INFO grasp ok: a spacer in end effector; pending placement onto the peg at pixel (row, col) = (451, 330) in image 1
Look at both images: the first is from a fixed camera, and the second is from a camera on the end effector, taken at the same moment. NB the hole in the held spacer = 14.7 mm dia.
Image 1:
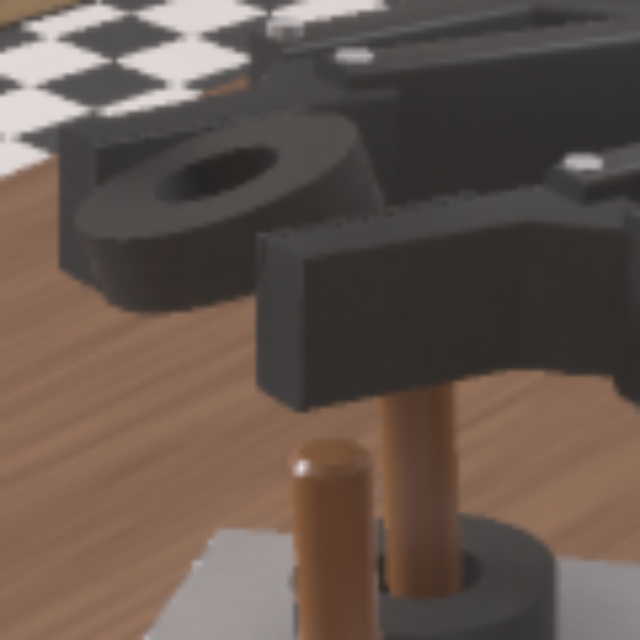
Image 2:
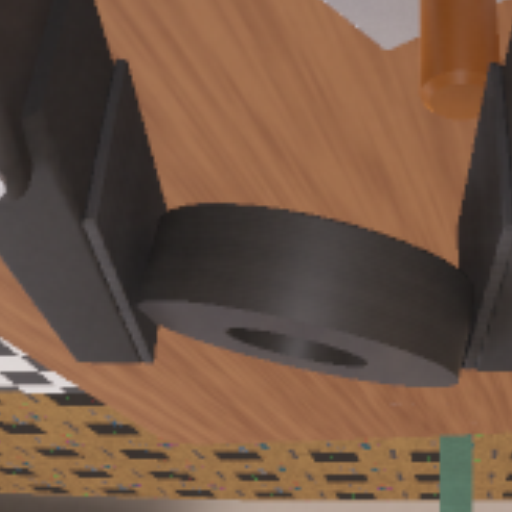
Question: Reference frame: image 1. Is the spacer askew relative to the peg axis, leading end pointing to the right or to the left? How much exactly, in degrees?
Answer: 15° right

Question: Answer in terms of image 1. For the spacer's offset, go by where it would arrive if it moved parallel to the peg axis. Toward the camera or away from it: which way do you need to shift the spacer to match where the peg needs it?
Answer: Toward

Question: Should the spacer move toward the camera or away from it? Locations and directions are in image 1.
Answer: toward

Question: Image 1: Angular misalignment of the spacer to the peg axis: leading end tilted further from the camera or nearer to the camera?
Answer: Nearer

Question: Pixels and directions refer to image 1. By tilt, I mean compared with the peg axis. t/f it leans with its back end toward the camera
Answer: false
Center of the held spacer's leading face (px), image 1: (243, 248)
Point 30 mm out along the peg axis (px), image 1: (316, 204)
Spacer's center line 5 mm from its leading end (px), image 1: (229, 209)
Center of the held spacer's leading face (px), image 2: (317, 259)
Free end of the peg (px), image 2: (461, 102)
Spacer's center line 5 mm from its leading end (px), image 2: (305, 306)
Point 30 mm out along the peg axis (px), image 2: (467, 356)
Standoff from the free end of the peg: 20.0 mm
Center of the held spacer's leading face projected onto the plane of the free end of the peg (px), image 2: (325, 98)
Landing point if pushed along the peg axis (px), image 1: (253, 408)

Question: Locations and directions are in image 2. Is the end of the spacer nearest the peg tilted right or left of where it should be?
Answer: right

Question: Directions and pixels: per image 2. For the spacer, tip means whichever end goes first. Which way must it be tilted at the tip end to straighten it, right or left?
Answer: left
